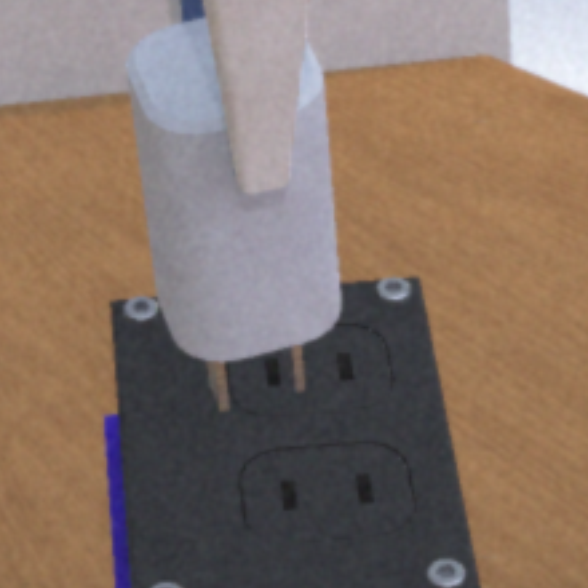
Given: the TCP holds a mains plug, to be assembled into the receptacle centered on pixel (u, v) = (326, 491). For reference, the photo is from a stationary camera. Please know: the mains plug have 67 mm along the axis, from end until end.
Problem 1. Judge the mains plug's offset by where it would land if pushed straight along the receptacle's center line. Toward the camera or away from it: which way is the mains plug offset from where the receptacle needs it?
Toward

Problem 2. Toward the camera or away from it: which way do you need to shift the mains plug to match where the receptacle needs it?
Away

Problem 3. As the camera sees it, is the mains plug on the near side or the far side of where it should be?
the near side

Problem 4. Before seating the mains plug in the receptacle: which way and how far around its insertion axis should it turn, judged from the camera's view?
clockwise 11.3°

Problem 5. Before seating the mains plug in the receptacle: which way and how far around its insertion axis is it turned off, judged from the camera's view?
counterclockwise 11.3°

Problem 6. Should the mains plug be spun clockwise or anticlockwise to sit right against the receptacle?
clockwise

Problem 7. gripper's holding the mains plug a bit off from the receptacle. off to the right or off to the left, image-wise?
to the left

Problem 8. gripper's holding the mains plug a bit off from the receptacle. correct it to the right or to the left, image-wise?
to the right

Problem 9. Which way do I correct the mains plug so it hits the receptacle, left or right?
right

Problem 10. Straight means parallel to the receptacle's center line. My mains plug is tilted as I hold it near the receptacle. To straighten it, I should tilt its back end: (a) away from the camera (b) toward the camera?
a

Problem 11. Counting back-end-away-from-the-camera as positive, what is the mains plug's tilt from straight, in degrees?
-1.8 degrees

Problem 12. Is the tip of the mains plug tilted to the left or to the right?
The tip is tilted to the right.
